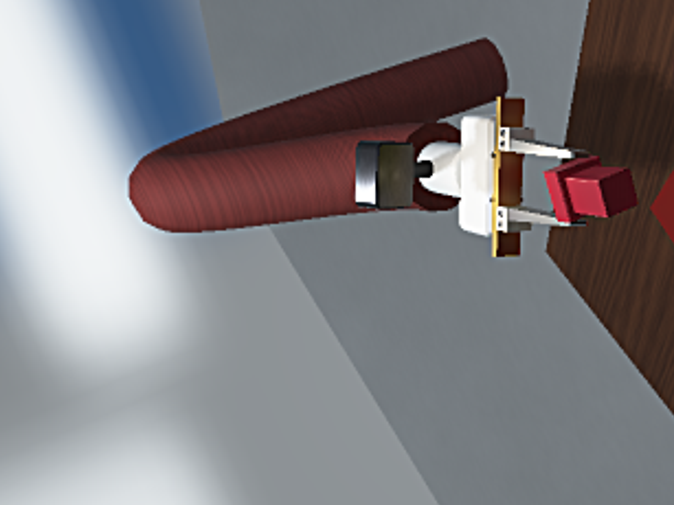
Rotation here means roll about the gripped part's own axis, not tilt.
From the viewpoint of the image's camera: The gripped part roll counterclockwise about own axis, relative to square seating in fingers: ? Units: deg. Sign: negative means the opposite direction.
19

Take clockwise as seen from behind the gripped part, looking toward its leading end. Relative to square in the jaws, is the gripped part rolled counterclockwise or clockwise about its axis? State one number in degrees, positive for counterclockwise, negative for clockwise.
-19
